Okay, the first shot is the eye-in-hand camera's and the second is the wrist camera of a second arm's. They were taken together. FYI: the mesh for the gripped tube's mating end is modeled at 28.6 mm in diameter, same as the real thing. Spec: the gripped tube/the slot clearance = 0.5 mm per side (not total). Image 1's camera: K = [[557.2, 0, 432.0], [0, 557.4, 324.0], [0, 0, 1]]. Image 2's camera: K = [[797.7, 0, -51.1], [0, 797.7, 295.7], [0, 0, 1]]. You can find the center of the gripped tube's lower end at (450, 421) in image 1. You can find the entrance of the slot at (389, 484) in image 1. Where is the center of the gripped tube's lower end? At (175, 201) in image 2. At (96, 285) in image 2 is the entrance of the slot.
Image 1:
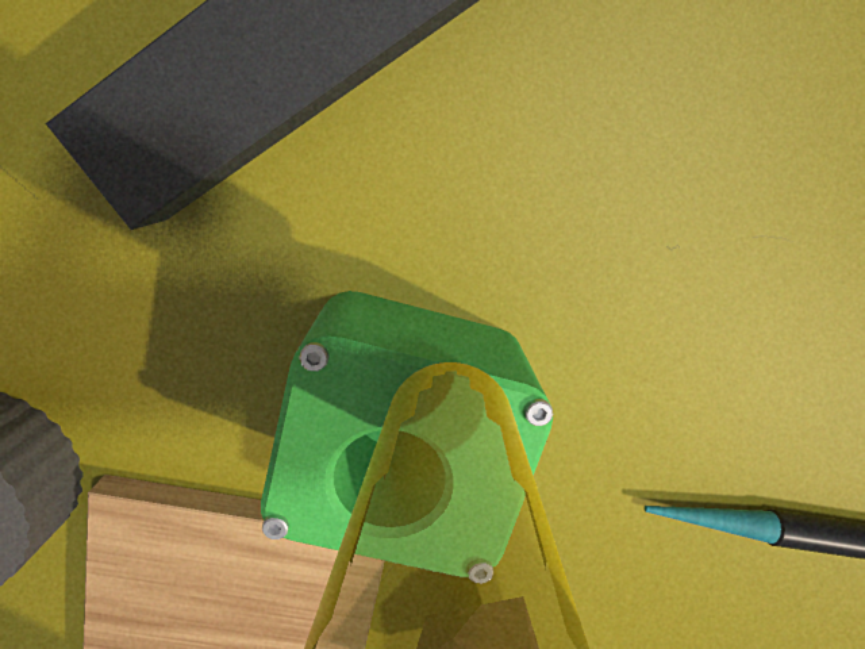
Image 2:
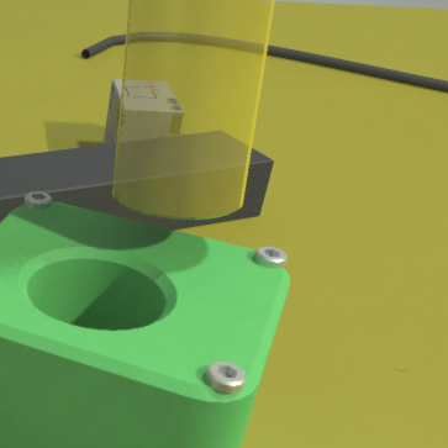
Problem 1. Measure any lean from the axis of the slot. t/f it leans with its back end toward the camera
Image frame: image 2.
false
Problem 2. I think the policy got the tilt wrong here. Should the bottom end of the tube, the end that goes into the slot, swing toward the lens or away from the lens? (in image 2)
away
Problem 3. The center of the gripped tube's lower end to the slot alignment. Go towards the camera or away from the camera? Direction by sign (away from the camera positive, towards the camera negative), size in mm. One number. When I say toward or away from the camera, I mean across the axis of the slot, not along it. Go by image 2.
-24.4
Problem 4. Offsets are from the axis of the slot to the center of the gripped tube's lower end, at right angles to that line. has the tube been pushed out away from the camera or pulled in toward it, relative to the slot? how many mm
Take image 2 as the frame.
pushed out away from the camera, 24.4 mm
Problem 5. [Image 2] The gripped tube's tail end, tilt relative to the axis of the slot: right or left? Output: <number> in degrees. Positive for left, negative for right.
+4
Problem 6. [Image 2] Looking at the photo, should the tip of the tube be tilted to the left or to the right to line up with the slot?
To the left.
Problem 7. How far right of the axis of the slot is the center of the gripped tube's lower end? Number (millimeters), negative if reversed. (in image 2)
+13.6
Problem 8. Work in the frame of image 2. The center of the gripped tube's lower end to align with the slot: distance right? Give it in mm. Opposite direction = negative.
-13.6
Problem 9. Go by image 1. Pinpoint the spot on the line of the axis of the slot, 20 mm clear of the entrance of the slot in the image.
(384, 535)
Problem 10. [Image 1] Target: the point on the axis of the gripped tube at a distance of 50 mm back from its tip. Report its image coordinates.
(448, 541)
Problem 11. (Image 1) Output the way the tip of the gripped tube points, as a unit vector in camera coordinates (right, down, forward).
[0.04, -0.17, 0.99]
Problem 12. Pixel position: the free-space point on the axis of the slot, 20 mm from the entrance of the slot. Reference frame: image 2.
(109, 200)
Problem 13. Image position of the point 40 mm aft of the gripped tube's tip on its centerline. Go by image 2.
(198, 15)
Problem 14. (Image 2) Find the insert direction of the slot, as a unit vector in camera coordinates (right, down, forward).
[-0.03, 0.84, 0.54]
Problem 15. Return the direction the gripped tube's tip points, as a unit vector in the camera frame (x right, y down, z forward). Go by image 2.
[0.00, 0.91, 0.41]
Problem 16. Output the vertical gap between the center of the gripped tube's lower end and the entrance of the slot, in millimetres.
10.7 mm
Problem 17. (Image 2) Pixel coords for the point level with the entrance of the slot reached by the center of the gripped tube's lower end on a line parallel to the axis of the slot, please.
(167, 242)
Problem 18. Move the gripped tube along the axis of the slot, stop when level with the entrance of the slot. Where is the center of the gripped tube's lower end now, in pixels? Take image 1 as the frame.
(447, 401)
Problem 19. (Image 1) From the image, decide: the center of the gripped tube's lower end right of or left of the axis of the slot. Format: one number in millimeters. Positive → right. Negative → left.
+14.8
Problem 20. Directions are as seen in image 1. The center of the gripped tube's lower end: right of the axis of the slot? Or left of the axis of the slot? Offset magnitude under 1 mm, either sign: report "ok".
Right
